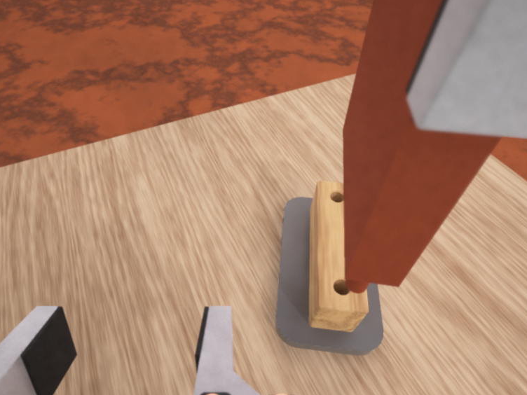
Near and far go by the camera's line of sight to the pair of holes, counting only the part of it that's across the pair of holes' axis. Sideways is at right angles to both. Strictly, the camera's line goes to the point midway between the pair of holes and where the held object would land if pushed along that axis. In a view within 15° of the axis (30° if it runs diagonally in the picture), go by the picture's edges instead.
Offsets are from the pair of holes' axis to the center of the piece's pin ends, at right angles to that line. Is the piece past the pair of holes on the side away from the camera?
No

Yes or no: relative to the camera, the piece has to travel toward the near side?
No

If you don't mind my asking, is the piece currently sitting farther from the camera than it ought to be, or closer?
closer

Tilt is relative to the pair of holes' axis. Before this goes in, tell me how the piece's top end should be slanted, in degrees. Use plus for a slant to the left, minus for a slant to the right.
-3°

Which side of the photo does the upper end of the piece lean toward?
The left.

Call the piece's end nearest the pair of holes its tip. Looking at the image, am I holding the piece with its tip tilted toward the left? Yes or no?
No

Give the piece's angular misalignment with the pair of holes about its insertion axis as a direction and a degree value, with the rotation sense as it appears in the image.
clockwise 3 deg

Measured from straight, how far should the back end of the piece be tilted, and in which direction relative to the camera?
2°, toward the camera
